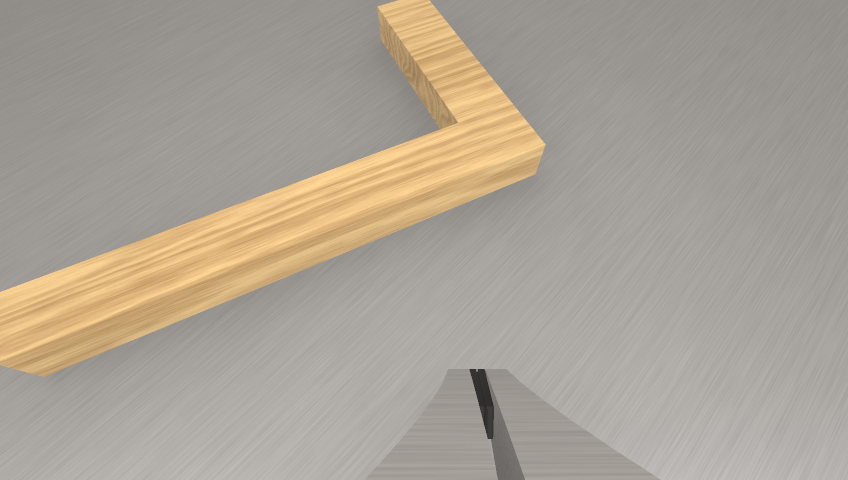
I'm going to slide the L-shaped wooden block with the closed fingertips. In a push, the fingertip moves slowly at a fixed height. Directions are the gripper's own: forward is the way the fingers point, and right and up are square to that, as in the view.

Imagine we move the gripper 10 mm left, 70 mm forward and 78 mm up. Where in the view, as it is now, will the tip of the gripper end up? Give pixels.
(429, 73)

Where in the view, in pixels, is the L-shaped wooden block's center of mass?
(350, 169)

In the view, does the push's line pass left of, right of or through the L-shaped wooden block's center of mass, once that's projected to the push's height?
Right of it

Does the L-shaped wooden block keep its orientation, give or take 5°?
No

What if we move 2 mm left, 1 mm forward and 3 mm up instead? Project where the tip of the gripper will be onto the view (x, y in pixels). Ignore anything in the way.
(466, 368)
